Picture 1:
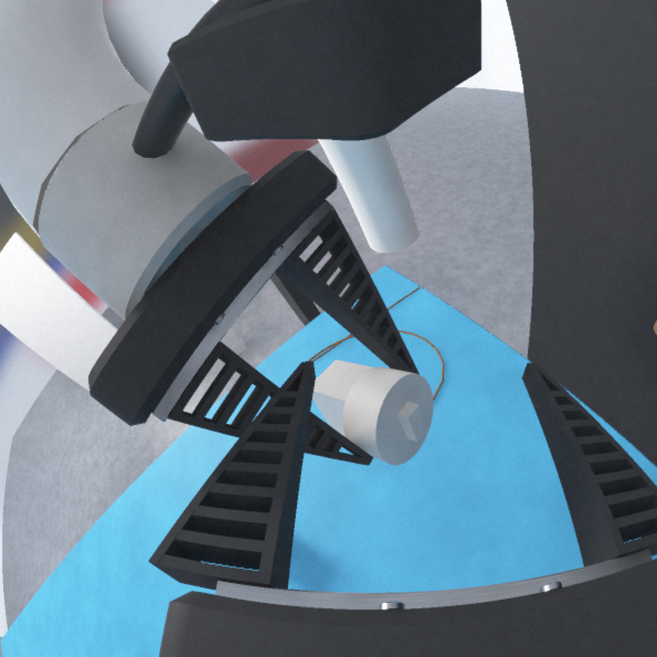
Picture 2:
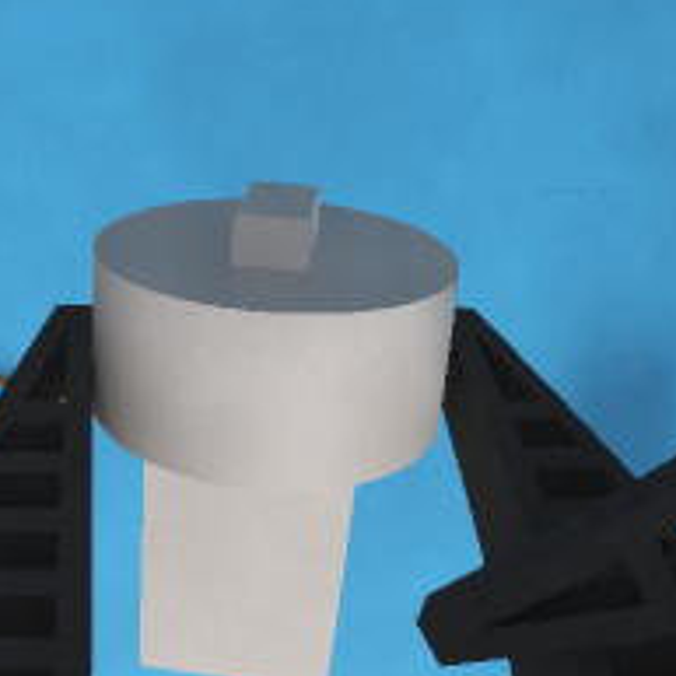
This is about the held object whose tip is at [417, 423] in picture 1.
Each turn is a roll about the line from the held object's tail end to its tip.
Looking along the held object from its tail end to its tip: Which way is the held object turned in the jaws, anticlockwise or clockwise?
anticlockwise

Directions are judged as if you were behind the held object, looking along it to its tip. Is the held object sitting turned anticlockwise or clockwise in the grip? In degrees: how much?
14 degrees anticlockwise
